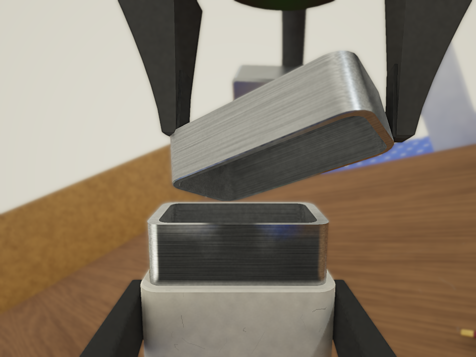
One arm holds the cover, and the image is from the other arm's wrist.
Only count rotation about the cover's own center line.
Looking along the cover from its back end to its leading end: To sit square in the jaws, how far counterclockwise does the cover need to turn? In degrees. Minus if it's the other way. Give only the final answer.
+25
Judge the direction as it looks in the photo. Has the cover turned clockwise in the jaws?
no
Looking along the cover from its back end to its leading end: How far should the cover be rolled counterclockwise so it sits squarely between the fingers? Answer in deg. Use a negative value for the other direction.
+25
